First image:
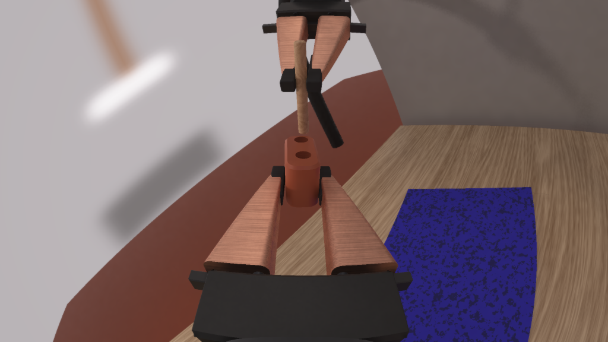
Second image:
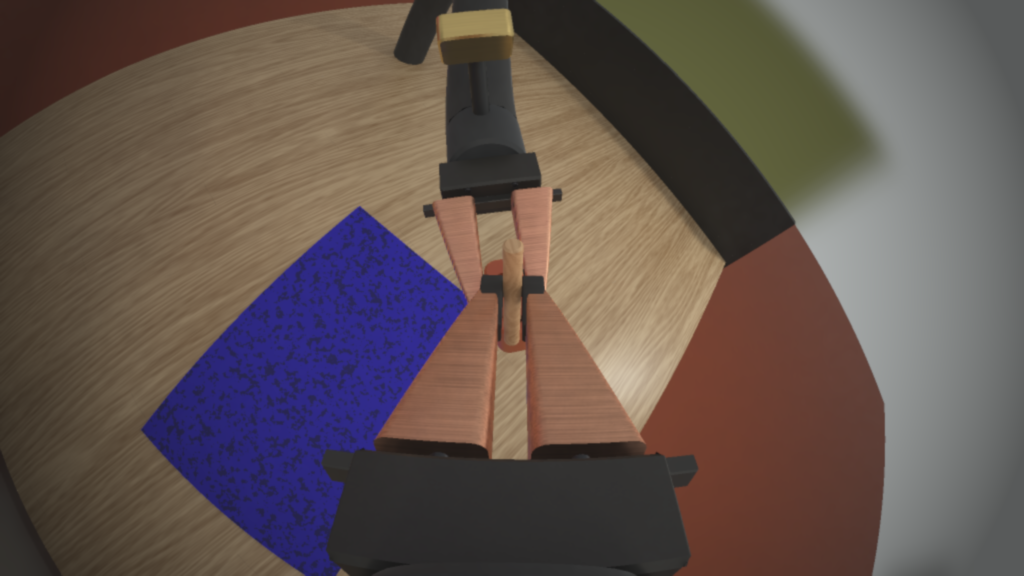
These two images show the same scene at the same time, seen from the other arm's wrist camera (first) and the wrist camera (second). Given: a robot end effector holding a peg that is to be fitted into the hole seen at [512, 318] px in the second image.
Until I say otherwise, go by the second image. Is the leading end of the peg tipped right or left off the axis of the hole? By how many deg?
left, 2.1°
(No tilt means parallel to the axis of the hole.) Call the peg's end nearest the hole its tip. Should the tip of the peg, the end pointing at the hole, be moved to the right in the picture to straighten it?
Yes
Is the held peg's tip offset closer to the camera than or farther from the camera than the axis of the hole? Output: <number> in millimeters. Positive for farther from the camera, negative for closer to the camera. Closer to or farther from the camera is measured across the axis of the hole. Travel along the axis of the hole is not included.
-13.2
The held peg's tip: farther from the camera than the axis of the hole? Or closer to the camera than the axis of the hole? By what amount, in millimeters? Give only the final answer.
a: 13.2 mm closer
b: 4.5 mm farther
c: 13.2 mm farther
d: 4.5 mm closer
a
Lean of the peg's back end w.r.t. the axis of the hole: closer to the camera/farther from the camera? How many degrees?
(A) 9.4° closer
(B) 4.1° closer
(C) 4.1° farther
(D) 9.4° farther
D
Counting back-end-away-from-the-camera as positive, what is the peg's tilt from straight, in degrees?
9.4 degrees
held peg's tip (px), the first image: (303, 132)
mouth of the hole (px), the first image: (301, 139)
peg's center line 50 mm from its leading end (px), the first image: (301, 71)
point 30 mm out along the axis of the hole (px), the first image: (301, 100)
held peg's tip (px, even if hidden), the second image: (511, 339)
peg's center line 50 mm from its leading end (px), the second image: (512, 280)
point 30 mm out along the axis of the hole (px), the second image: (510, 292)
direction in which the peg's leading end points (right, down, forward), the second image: [-0.01, 0.62, 0.78]
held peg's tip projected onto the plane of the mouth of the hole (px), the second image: (511, 340)
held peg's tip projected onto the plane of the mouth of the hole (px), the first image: (303, 133)
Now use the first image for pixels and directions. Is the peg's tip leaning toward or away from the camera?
It's leaning away from the camera.
